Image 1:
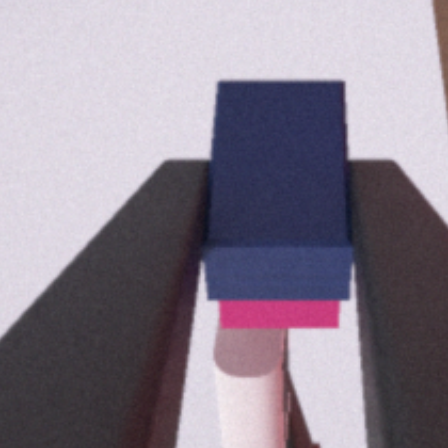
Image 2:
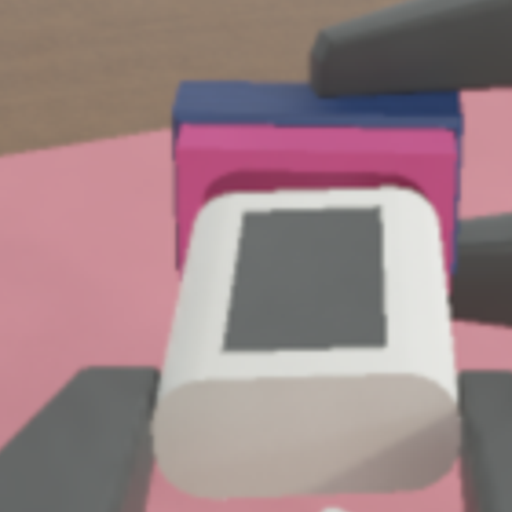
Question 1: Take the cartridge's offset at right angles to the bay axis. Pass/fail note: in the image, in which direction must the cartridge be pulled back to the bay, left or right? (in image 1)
Right
